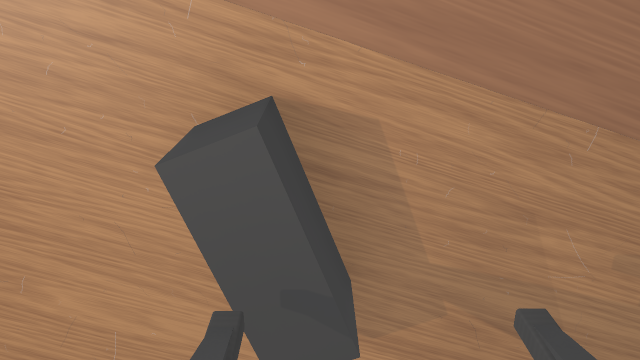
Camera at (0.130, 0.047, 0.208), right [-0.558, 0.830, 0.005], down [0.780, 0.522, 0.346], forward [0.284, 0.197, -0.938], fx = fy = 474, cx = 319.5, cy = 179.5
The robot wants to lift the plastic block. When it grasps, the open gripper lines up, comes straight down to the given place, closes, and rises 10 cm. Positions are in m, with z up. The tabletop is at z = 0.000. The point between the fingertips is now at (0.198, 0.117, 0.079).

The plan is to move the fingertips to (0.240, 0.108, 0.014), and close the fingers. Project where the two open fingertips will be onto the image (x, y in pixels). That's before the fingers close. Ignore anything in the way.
(201, 287) and (387, 285)

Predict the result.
It's held firmly, and lifts cleanly.

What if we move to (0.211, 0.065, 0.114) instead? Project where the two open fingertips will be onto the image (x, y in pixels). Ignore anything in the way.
(9, 347) and (370, 344)

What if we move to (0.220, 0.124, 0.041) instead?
(244, 308) and (455, 306)
